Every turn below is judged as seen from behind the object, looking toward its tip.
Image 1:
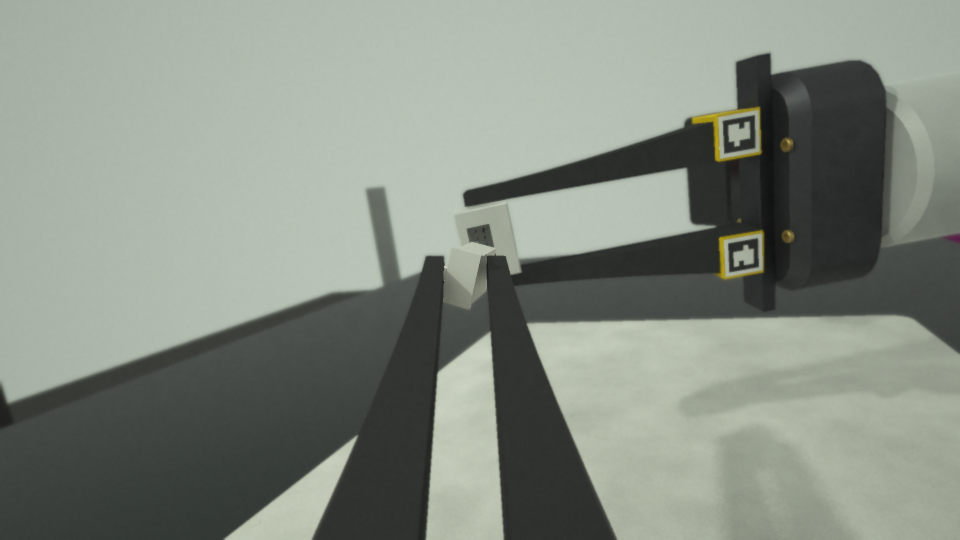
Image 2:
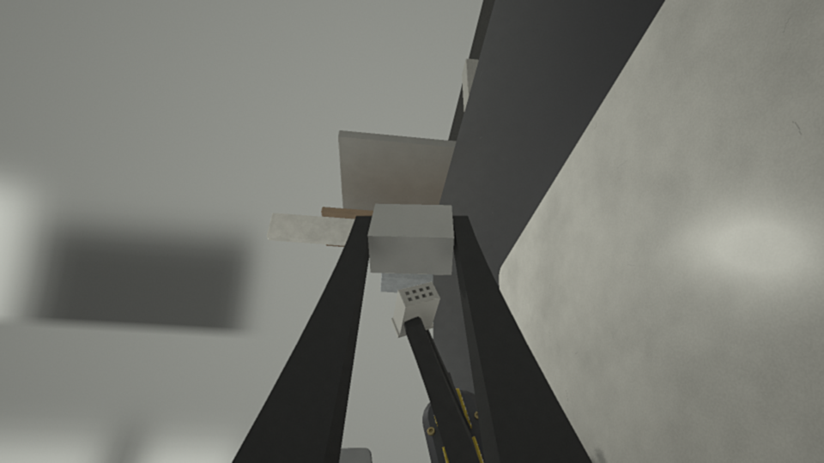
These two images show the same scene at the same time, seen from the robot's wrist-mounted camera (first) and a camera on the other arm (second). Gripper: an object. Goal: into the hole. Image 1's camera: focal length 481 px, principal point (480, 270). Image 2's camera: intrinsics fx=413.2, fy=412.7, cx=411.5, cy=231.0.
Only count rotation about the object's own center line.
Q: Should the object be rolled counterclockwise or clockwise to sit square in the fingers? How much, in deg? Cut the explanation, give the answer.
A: Counterclockwise, 12.6°
